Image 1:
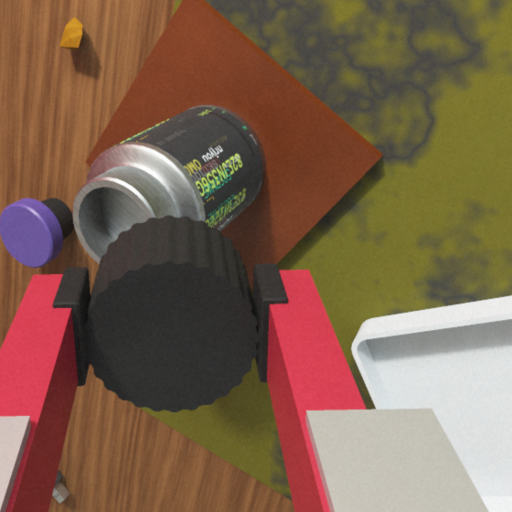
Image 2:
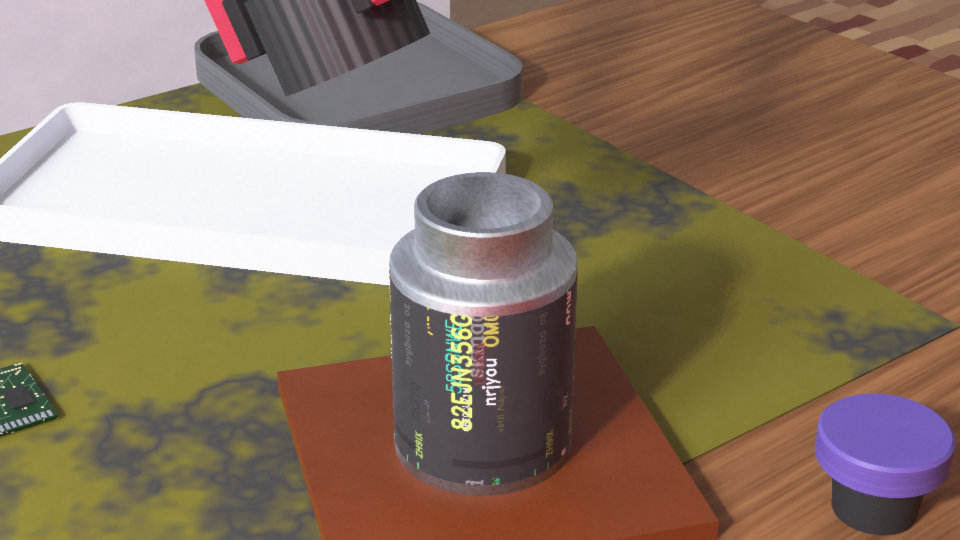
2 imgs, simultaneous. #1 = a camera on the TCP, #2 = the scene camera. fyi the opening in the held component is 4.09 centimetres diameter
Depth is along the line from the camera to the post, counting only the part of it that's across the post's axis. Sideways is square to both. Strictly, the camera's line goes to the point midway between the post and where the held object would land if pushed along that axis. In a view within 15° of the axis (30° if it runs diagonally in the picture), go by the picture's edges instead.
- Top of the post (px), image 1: [113, 228]
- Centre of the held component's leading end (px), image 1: [171, 285]
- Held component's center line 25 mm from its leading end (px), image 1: [171, 332]
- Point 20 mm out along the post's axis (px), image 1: [81, 250]
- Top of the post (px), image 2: [483, 201]
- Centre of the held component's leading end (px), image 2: [358, 64]
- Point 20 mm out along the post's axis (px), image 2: [483, 138]
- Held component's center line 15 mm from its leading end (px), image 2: [337, 16]
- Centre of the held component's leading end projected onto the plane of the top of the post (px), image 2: [362, 164]
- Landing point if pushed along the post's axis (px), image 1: [218, 242]
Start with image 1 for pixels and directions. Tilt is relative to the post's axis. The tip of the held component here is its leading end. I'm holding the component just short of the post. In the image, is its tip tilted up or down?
Up
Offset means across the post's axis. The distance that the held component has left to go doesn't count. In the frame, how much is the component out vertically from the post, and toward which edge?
27 mm, toward the bottom edge
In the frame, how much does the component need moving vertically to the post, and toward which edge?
27 mm, toward the top edge
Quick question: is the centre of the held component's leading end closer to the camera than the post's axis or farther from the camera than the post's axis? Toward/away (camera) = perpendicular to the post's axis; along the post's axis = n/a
Closer
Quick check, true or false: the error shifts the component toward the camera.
True
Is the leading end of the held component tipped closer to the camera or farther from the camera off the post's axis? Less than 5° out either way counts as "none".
Farther
